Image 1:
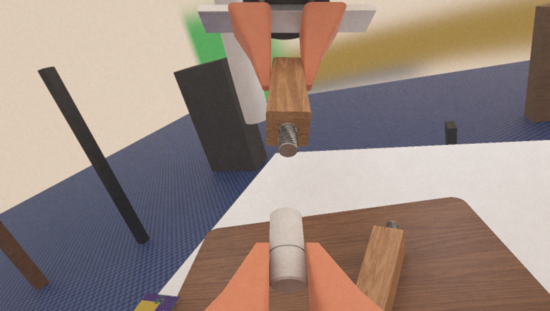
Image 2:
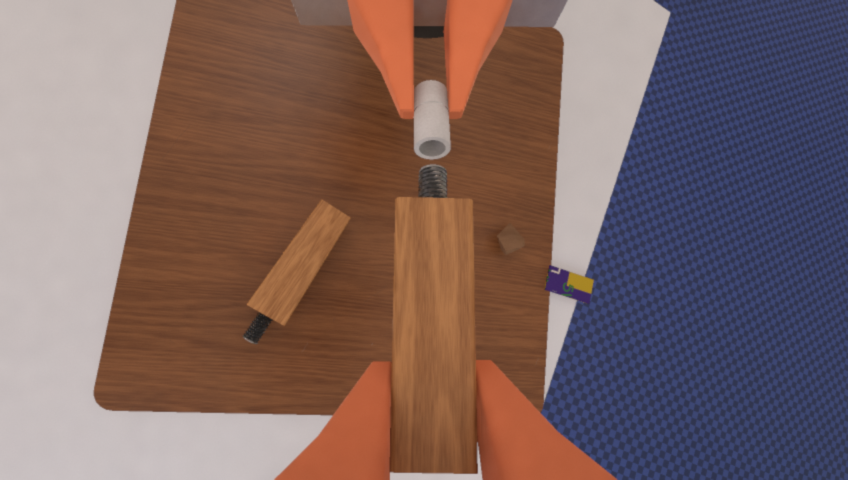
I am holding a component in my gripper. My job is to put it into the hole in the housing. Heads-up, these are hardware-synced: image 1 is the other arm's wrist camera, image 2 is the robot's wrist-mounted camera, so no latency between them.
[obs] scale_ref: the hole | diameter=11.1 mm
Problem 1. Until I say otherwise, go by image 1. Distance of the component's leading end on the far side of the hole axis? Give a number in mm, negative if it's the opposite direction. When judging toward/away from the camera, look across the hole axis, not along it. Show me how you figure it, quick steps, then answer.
Image 1: tip at (288, 150), hole at (285, 216)
Image 2: tip at (432, 171), hole at (432, 148)
Let g be the gap along the axis, d the offset away from image 1's camera, and s the offset to the right in image 1
s ≈ 2.8 mm
In image 1 it looks 31.8 mm out along the axis: 0.84 g - 0.55 d + 0.01 s = 31.8
In image 2 it looks 7.9 mm out along the axis: 0.8 g + 0.6 d - 0.08 s = 7.9
Solving: g = 24.9 mm, d = -19.7 mm
Final answer: -19.7
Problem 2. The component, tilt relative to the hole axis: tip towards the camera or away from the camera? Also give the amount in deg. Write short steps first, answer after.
Tip at (288, 150)
50 mm back along its center line: (287, 97)
If it were straight, that would be at (284, 97)
The difference has a component of 0.9 px away from the camera
At about 1.36 px/mm, that's 0.9 / 1.36 = 0.7 mm
Its rear end leans asin(0.7 / 50) = 1° that way, so its tip points towards the camera
Final answer: towards, 1°
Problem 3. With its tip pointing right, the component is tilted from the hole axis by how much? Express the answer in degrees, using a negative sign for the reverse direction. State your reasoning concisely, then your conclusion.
Tip at (288, 150)
50 mm back along its center line: (287, 97)
If it were straight, that would be at (284, 97)
The difference has a component of 2.4 px right
At about 1.57 px/mm, that's 2.4 / 1.57 = 1.5 mm
Its rear end leans asin(1.5 / 50) = 2° that way, so its tip points left
Final answer: -2
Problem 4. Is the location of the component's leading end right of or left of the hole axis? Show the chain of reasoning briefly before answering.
Tip at (288, 150), hole at (285, 216)
Gap along the axis ≈ 25.0 mm
Pushed straight in, it lands at (290, 190)
Its miss has a component of 6.2 px right
Scale that way ≈ 2.21 px/mm
Offset = 6.2 / 2.21 = 2.8 mm
Final answer: right
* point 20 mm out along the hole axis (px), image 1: (284, 184)
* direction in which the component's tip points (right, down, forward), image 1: [-0.03, 0.66, -0.75]
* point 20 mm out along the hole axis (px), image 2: (433, 189)
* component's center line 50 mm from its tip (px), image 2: (432, 315)
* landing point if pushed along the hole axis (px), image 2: (430, 115)
